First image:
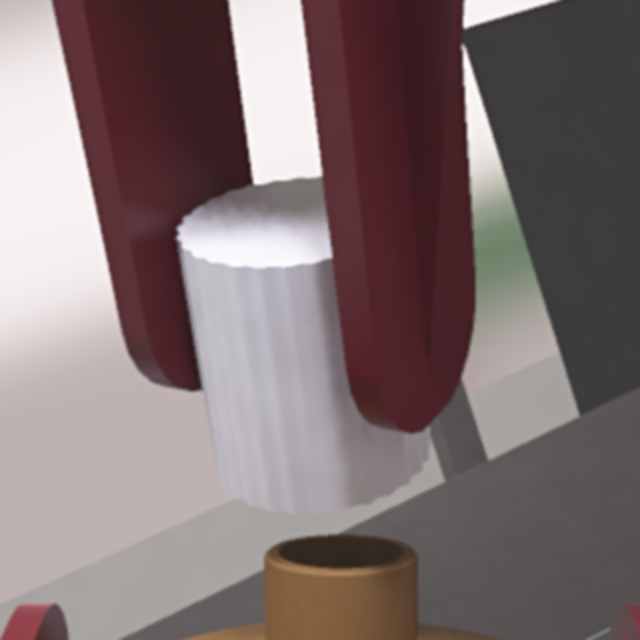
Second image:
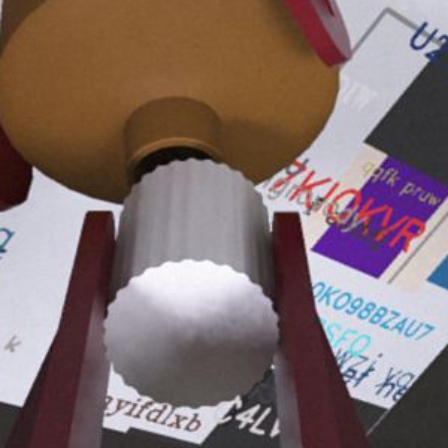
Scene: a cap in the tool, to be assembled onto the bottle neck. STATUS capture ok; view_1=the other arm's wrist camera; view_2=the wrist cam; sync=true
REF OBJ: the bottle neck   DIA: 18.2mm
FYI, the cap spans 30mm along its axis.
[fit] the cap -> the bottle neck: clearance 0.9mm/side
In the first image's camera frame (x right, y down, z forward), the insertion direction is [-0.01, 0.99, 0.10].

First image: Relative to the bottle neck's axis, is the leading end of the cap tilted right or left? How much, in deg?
Right, 6 deg
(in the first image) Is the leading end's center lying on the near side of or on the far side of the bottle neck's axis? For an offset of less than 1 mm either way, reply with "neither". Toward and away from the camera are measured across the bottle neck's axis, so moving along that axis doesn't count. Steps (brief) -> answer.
The first image: leading end at (323, 453), bottle neck at (341, 552)
The second image: leading end at (194, 225), bottle neck at (175, 174)
Let g be the gap along the axis, d the offset away from the first image's camera, and s the offset to the right in the first image
s ≈ -2.1 mm
In the first image it looks 11.5 mm out along the axis: 0.97 g + 0.25 d = 11.5
In the second image it looks 2.5 mm across the axis (right is positive): 0.47 d - 0.88 s = 2.5
Solving: g = 11.5 mm, d = 1.4 mm
Answer: Far side
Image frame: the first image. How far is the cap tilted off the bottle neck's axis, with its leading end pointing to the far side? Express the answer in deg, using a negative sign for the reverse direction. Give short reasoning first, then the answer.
If it were straight, the cap would be seen about 79° from end-on
It's seen about 59° from end-on
Its tail end leans 79 - 59 = 20° to the near side, so its leading end points to the far side
Answer: 20
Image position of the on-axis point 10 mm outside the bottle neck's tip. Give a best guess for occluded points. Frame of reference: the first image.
(341, 468)
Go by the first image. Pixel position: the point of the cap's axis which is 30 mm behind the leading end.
(293, 219)
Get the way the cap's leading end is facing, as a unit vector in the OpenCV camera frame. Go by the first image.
[0.09, 0.89, 0.45]
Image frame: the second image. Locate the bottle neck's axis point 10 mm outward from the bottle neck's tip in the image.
(179, 218)
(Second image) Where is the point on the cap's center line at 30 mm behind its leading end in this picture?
(191, 335)
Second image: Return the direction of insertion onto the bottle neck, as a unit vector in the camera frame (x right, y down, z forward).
[-0.10, -0.65, 0.75]
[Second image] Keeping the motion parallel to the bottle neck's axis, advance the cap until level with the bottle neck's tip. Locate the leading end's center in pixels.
(189, 173)
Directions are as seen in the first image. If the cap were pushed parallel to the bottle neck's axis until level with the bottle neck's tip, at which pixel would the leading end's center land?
(323, 549)
